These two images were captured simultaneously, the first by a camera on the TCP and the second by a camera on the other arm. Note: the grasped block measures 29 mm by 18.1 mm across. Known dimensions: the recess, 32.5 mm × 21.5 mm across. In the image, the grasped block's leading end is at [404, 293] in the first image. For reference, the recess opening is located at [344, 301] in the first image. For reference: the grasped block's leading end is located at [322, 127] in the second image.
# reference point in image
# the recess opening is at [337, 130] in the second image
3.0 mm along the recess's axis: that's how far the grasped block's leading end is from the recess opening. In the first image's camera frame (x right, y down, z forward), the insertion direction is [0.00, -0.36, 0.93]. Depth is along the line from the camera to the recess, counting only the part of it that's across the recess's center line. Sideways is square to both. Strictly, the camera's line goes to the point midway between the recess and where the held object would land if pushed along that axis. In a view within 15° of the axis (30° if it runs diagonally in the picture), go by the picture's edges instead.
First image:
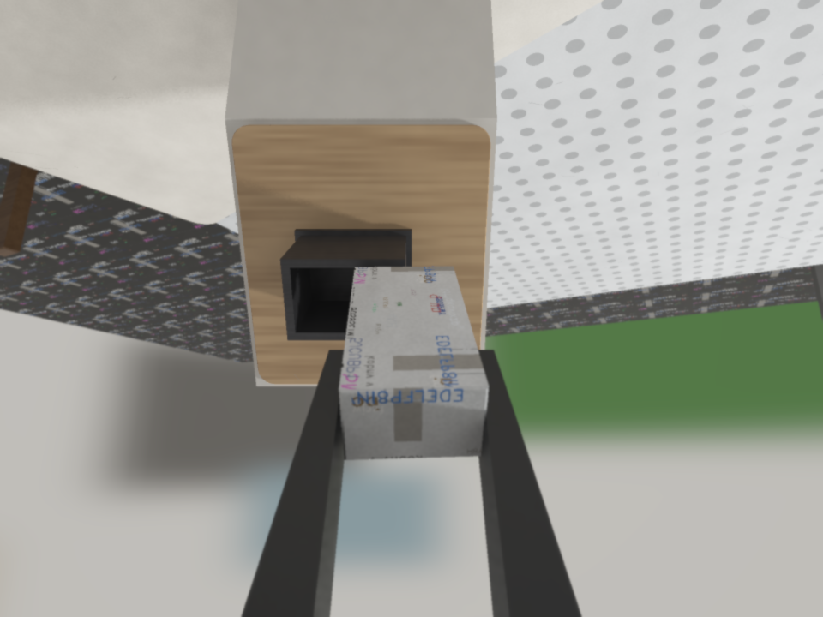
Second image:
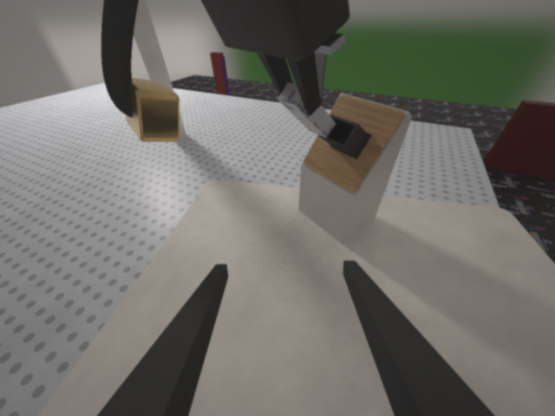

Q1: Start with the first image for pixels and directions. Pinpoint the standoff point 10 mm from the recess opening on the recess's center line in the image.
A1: [340, 312]
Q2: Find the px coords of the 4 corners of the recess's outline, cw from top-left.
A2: [289, 267], [396, 267], [397, 332], [295, 332]
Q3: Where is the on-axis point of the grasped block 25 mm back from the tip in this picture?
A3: [407, 335]
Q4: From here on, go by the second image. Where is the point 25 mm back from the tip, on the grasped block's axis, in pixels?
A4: [311, 115]
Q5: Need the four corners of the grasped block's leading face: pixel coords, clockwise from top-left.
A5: [317, 117], [335, 124], [326, 137], [309, 130]
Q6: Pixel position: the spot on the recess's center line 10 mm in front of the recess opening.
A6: [333, 126]
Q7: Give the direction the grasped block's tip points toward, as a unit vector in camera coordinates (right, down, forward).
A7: [0.61, 0.25, 0.75]
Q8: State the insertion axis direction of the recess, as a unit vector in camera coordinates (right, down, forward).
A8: [0.64, 0.13, 0.76]
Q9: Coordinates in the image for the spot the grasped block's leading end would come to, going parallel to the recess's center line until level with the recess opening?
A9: [323, 128]
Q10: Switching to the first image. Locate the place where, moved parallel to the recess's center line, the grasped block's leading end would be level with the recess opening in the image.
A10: [404, 290]
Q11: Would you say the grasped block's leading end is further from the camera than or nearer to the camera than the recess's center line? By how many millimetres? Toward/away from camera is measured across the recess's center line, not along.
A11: 7 mm nearer
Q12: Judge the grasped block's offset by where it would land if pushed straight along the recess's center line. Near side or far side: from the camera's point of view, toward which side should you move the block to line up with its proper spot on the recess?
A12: Far side
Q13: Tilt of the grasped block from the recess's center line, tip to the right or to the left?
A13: Left
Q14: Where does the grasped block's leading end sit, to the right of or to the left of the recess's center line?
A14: Right
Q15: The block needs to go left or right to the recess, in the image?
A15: Left
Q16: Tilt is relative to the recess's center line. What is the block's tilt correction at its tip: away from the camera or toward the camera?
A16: The tip needs 6° away from the camera.
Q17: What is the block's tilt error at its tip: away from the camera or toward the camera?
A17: The tip is off by 6° toward the camera.
